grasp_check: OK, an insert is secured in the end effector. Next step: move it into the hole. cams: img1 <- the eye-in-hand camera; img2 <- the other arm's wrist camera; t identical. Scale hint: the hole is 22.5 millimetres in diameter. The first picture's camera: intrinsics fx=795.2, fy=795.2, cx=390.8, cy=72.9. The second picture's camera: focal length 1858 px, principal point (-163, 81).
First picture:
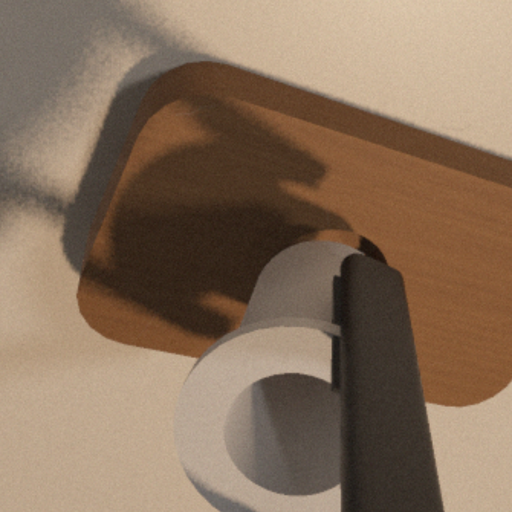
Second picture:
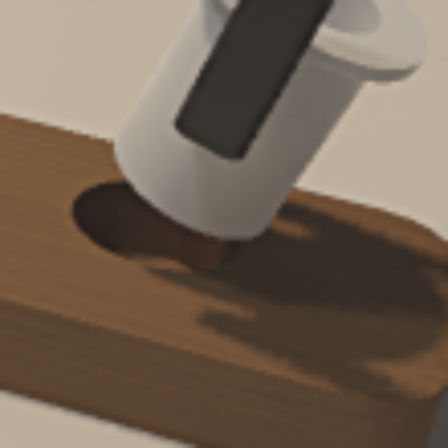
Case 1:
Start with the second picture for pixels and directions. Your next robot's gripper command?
Tilt the insert's rear end 18° to the left and 4° away from the viewer, pivoting on its leading end. Move the insert 3.0 mm to the left and 3.0 mm away from the viewer. Then guide it straight in.
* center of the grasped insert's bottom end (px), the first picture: (322, 304)
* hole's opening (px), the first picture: (324, 285)
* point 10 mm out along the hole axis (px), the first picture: (334, 326)
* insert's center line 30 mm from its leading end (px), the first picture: (295, 433)
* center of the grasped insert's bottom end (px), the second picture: (192, 178)
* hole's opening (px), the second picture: (157, 223)
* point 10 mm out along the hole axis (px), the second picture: (172, 155)
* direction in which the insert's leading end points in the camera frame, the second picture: [-0.37, 0.76, 0.54]
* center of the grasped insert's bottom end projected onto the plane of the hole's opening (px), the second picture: (178, 239)
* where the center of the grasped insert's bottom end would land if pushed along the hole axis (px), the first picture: (314, 268)
